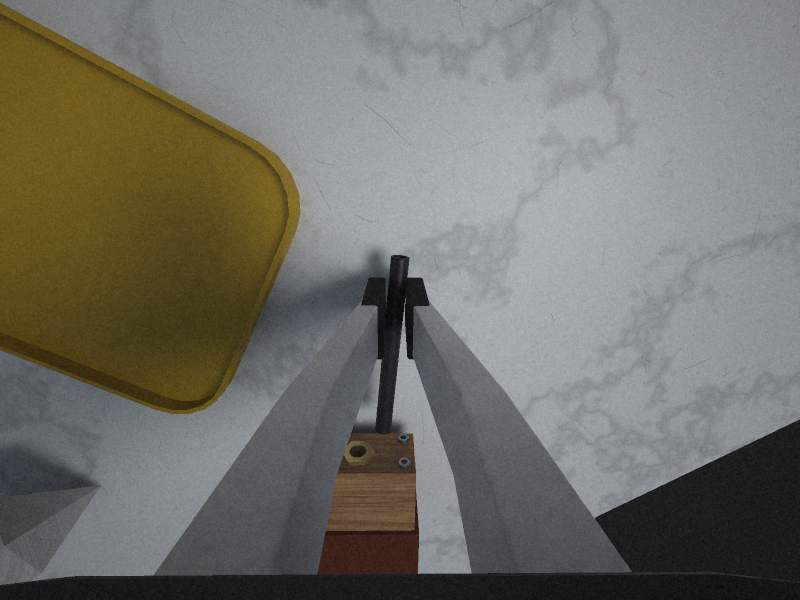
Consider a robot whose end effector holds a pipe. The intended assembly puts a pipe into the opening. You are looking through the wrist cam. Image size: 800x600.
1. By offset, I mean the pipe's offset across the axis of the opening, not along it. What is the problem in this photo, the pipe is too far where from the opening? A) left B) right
B
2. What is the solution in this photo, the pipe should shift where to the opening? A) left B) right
A
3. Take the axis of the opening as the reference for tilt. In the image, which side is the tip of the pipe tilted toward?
Left
